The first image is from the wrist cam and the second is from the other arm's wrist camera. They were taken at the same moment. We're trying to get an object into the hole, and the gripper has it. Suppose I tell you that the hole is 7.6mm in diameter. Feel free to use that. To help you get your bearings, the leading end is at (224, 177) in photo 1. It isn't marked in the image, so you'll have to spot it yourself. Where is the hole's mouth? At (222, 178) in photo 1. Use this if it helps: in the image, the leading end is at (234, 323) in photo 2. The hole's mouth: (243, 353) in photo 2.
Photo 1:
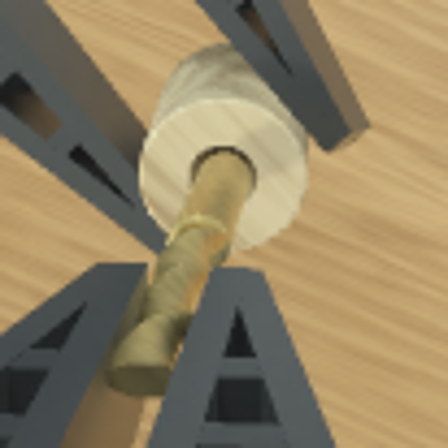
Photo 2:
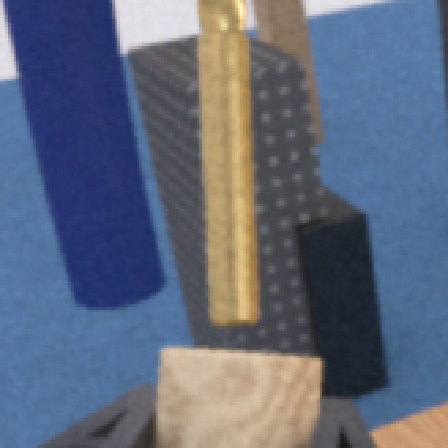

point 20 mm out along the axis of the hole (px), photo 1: (210, 246)
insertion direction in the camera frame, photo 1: [-0.07, -0.31, 0.95]
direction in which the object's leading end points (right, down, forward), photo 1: [-0.06, -0.15, 0.99]
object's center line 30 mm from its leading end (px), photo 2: (224, 58)
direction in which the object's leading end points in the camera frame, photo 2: [0.02, 0.99, 0.12]
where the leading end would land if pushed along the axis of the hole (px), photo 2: (232, 352)
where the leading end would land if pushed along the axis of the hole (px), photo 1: (226, 167)
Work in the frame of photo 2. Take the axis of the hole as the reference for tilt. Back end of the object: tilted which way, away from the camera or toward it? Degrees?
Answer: Toward the camera, 6°
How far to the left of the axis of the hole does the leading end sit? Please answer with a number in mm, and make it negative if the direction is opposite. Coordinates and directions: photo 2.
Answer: 1.2
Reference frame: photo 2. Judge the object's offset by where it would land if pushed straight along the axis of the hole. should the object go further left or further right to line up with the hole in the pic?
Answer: further right
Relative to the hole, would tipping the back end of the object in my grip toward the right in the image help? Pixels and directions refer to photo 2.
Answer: Yes
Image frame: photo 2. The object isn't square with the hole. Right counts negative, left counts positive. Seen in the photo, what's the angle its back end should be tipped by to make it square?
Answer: -7°
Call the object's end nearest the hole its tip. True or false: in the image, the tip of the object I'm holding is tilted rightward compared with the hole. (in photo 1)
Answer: True
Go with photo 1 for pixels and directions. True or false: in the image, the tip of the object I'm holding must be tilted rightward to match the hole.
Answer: False
